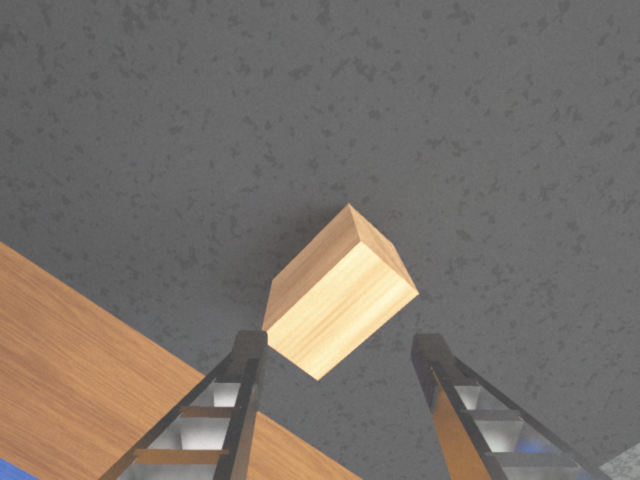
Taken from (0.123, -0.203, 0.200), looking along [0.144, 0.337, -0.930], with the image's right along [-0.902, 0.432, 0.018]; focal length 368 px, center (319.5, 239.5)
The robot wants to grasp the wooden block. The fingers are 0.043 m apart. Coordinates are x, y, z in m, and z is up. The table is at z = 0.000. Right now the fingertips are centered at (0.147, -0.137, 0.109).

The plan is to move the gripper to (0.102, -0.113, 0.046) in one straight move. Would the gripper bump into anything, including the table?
Yes

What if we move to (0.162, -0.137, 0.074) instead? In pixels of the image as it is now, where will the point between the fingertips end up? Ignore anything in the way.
(299, 302)

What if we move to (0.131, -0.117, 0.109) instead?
(412, 375)

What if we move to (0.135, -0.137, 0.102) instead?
(372, 316)
